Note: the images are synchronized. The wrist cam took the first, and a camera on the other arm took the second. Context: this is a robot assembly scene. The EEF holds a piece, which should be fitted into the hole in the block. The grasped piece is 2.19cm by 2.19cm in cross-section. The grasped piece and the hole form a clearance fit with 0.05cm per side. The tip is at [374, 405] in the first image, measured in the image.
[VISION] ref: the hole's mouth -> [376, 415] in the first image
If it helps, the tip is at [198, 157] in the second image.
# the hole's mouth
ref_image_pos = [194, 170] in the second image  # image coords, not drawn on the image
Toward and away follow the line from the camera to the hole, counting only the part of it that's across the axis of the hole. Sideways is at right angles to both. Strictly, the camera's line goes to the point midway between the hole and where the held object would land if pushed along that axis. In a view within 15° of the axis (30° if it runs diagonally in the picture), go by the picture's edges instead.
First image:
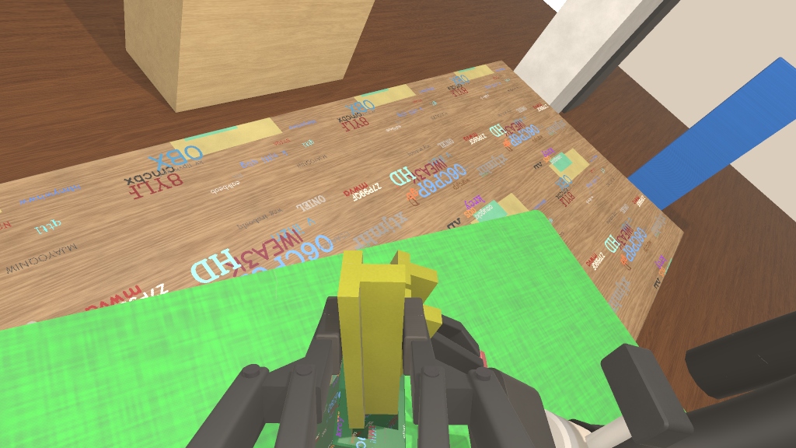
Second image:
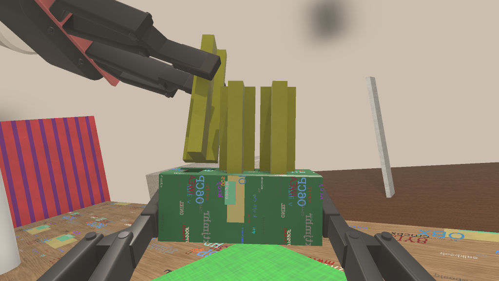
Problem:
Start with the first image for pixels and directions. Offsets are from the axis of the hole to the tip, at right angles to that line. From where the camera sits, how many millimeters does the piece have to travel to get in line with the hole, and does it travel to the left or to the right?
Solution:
3.8 mm, to the right
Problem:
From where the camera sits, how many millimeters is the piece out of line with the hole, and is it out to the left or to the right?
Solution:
3.8 mm, to the left
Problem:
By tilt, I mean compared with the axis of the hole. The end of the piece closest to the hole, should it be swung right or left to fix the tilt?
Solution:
It should be swung left.
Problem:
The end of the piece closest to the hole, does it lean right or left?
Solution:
It leans right.
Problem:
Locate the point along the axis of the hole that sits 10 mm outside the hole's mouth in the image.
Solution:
[384, 406]
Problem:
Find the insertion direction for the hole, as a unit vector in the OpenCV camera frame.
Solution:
[-0.39, 0.71, 0.58]
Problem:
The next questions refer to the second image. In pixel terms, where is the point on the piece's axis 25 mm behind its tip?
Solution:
[202, 121]
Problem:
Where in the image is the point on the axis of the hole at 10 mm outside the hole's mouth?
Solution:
[195, 153]
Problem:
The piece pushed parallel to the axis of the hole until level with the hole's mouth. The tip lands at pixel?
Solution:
[197, 169]
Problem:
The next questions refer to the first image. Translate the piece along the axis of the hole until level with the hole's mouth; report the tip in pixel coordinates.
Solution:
[368, 412]
